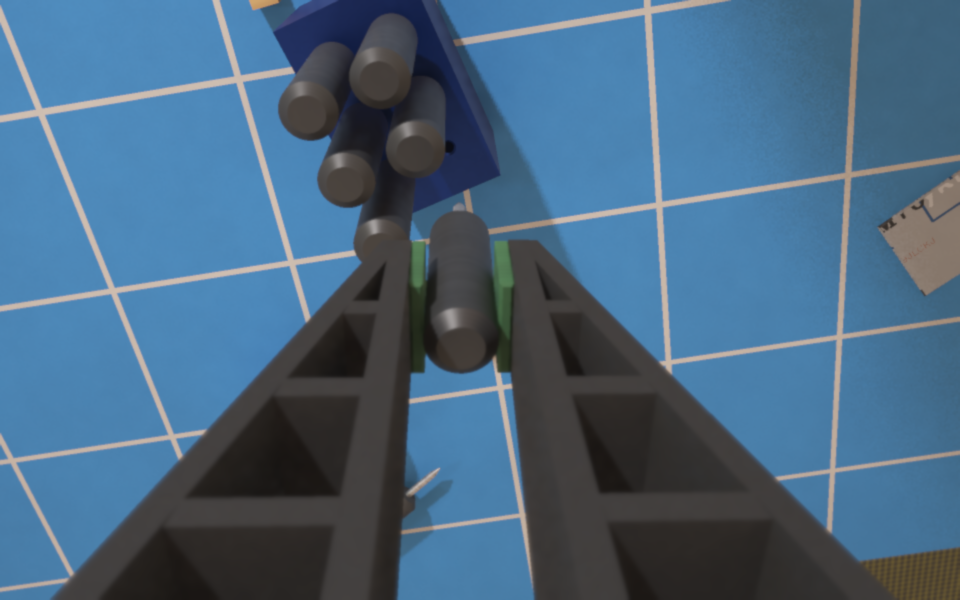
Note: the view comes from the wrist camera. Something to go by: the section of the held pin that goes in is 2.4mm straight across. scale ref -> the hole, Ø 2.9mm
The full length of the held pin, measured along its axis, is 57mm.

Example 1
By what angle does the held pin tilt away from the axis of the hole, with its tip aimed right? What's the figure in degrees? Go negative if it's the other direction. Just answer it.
0

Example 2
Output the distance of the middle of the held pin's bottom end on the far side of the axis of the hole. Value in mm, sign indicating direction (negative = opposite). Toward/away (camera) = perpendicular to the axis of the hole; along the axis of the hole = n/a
0
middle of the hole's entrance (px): (448,147)
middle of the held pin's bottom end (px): (459,202)
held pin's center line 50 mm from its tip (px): (460,324)
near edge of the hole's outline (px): (448,142)
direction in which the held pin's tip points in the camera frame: [-0.03, -0.46, 0.89]

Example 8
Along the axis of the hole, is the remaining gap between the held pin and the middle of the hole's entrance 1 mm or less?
no
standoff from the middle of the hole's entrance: 36 mm
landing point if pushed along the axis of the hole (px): (457,148)
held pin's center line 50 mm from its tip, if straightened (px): (463,324)
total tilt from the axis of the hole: 0°
